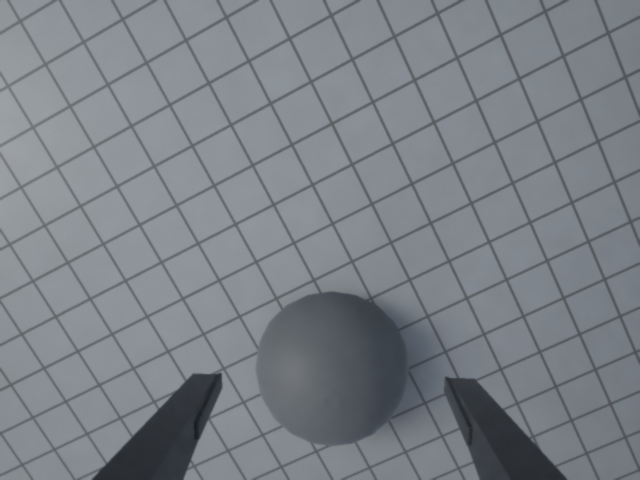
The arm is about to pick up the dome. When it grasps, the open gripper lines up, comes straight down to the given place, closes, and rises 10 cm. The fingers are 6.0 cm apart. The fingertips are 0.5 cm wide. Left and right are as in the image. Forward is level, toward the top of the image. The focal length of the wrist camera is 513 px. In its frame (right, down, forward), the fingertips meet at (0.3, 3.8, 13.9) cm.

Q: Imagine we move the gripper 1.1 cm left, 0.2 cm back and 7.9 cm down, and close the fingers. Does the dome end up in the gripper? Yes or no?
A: No

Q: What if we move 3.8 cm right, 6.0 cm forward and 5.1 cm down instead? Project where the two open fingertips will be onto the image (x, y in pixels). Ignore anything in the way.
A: (356, 152) and (532, 153)

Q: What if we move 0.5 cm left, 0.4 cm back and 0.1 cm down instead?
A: (205, 391) and (423, 395)

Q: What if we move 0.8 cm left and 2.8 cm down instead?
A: (217, 339) and (401, 342)

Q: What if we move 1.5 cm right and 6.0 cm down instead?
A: (295, 308) and (451, 310)

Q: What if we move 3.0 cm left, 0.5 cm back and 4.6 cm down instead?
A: (167, 333) and (332, 335)

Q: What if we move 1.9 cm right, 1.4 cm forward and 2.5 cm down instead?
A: (297, 302) and (490, 305)

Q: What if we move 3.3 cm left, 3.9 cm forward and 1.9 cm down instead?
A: (120, 225) and (323, 227)

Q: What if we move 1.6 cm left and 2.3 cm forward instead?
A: (159, 298) and (387, 301)
